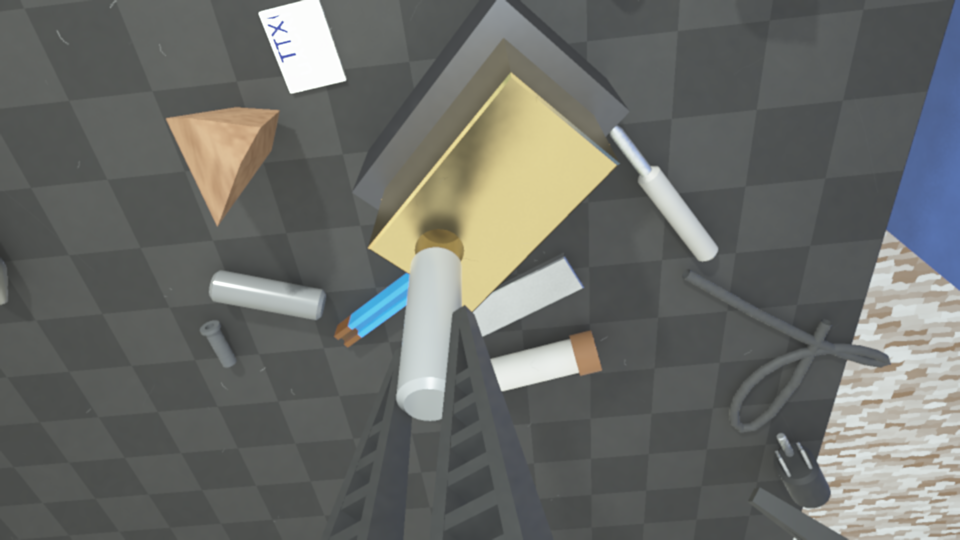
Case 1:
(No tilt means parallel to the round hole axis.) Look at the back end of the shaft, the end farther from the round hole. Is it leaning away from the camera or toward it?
Away
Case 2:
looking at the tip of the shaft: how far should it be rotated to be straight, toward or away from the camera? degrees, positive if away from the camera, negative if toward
+6.1°
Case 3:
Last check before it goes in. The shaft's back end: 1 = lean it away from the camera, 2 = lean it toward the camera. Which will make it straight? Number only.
2
